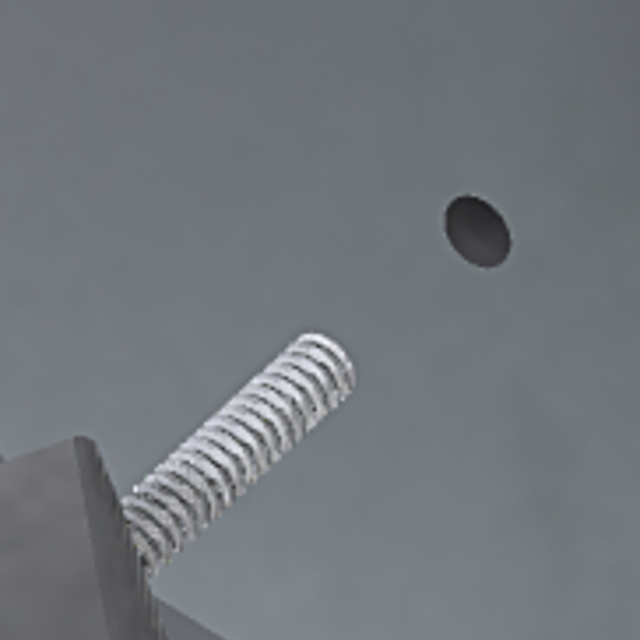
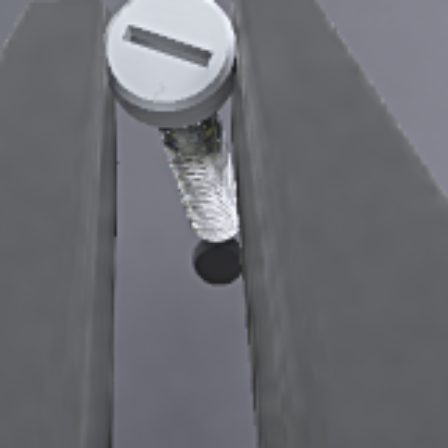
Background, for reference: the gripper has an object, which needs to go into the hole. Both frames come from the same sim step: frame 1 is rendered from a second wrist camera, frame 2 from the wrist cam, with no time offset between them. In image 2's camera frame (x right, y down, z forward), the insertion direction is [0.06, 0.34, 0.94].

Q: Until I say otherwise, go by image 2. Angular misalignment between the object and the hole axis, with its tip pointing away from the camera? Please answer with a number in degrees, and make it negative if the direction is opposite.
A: -1
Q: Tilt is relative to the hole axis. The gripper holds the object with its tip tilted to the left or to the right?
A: The tip is tilted to the right.
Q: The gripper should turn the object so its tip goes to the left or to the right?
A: So the tip goes to the left.
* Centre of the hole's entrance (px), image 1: (477, 232)
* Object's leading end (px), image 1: (327, 362)
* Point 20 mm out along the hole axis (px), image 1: (286, 381)
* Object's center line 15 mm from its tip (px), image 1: (174, 503)
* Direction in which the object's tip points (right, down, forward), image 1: [0.69, -0.64, 0.35]
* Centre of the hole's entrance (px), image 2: (219, 259)
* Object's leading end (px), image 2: (216, 217)
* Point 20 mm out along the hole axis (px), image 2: (220, 199)
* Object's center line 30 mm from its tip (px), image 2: (179, 90)
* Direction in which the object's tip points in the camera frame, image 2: [0.15, 0.36, 0.92]
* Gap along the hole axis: 16.9 mm
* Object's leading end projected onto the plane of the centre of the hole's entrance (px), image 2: (215, 266)
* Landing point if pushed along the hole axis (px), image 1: (486, 237)
